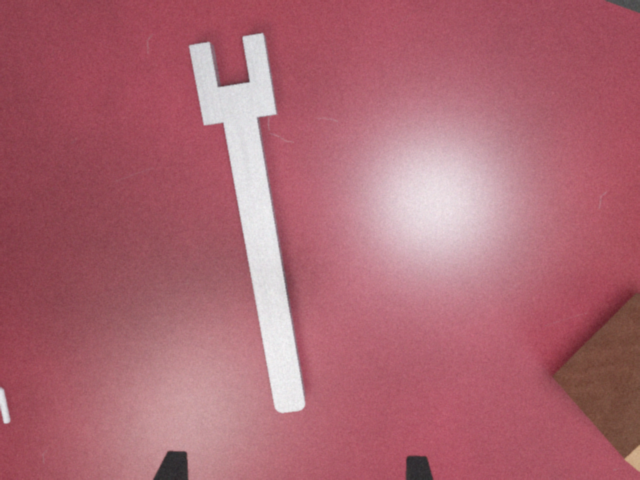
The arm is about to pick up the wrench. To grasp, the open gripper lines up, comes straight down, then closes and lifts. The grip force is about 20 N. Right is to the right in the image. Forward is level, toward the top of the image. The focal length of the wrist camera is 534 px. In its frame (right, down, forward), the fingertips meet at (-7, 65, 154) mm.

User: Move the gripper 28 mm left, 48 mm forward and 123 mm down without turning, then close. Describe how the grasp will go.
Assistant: The fingers miss it, and close on air.

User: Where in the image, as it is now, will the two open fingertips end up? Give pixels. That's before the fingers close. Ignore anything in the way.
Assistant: (194, 225) and (319, 226)

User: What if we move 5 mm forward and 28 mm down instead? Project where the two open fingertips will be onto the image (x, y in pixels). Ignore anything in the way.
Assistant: (210, 399) and (394, 403)

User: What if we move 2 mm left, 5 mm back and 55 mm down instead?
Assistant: (222, 390) and (381, 393)
